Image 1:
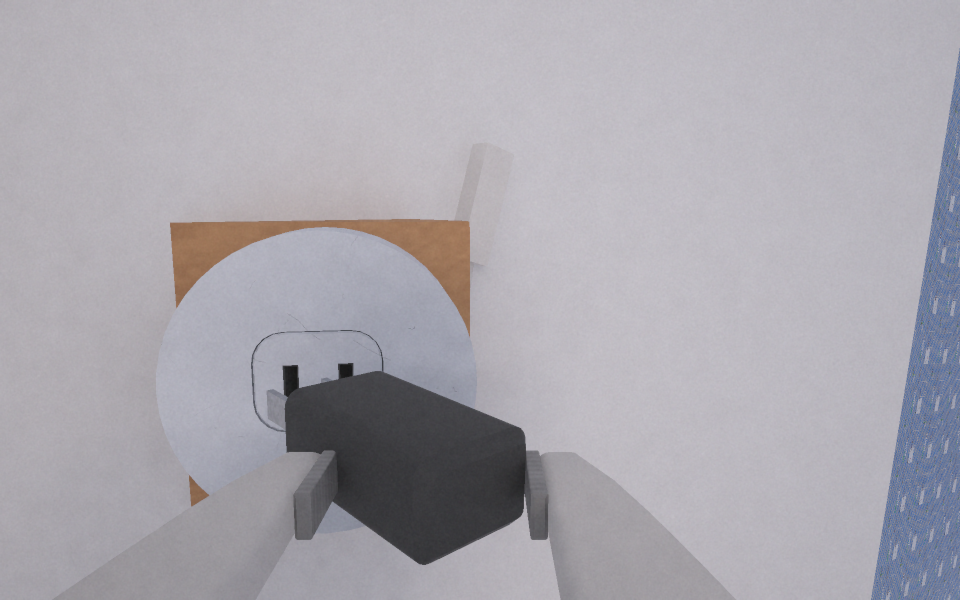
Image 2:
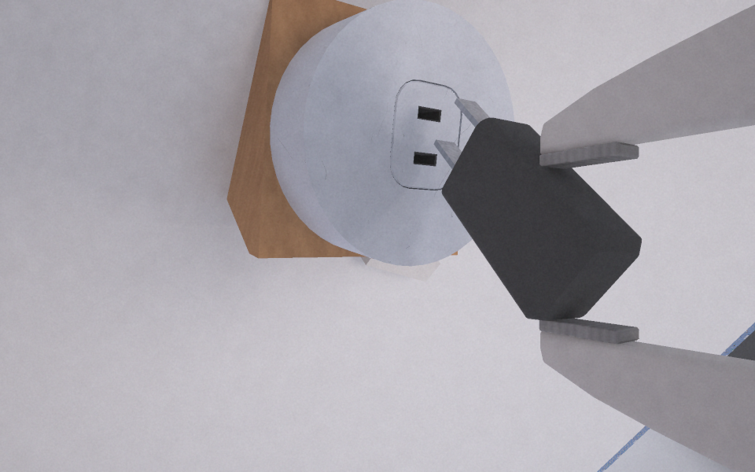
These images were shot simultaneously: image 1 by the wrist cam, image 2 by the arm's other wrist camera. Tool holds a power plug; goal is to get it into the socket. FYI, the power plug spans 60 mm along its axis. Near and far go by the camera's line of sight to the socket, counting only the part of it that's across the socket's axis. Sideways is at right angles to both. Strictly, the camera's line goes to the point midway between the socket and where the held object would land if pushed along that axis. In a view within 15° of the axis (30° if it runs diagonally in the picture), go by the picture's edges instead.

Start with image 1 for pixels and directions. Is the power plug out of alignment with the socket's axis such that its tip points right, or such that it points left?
Left
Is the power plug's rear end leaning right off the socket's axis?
Yes
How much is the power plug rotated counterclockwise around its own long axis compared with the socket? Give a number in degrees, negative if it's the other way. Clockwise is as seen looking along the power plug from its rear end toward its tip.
0
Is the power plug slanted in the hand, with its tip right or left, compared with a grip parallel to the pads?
Left
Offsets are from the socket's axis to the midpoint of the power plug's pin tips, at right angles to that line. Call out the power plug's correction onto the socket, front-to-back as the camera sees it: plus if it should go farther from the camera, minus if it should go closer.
-2 mm
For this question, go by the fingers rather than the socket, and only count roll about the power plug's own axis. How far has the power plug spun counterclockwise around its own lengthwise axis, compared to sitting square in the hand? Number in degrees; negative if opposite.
-2
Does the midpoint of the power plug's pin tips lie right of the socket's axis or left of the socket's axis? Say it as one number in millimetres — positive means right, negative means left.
-3
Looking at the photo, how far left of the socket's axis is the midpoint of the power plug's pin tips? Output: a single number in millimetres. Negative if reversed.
3
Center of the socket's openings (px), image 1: (318, 381)
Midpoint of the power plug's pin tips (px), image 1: (297, 397)
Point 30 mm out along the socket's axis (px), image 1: (303, 422)
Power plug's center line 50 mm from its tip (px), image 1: (441, 475)
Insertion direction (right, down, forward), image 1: [-0.15, -0.16, 0.98]
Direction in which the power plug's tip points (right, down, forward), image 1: [-0.68, -0.17, 0.71]
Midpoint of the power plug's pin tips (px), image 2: (453, 122)
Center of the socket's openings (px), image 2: (427, 136)
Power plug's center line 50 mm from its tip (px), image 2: (560, 252)
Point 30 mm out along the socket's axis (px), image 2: (503, 134)
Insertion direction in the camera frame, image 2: [-0.54, -0.15, 0.83]
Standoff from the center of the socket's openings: 11 mm
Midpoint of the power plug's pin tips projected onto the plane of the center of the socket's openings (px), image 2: (427, 124)
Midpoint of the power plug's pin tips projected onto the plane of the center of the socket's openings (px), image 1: (303, 383)
